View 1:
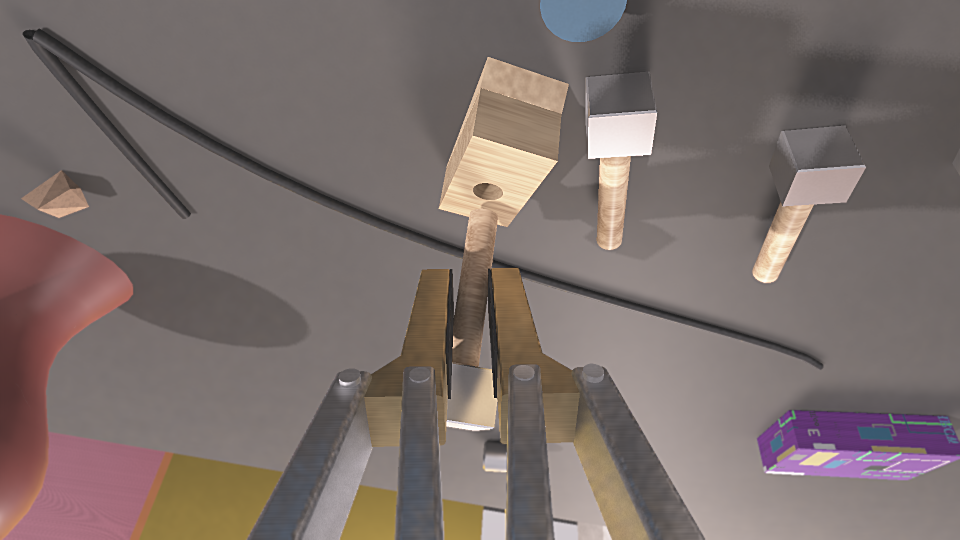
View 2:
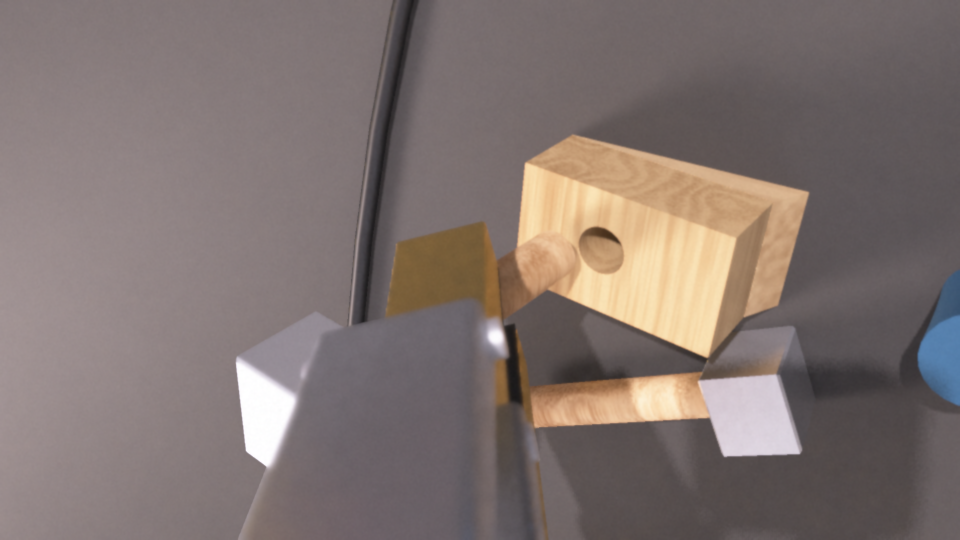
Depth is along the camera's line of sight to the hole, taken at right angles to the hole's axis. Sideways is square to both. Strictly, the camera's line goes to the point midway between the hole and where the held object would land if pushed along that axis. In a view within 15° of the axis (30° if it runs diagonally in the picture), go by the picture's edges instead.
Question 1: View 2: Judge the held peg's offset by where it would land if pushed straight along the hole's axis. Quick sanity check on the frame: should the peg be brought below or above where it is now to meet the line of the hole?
Below
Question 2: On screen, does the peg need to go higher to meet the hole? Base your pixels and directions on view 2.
No
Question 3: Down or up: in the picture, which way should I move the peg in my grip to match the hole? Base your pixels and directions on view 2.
down
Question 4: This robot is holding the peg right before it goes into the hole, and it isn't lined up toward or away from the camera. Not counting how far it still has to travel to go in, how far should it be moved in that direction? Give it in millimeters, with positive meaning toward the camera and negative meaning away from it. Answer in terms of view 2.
+6 mm
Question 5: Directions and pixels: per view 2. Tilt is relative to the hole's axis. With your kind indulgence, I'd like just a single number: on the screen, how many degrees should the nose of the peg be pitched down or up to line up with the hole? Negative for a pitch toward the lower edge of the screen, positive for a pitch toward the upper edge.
+2°
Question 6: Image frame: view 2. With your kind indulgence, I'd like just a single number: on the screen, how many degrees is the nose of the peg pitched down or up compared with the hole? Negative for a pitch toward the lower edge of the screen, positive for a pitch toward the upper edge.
-2°
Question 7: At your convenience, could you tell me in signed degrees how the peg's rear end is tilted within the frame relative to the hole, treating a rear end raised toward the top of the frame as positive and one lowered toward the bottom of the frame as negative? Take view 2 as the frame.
+2°
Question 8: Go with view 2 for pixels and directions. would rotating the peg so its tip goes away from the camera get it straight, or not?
yes
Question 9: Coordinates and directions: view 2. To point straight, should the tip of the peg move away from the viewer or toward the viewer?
away
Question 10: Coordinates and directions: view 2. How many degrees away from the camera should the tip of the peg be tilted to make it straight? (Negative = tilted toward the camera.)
3°
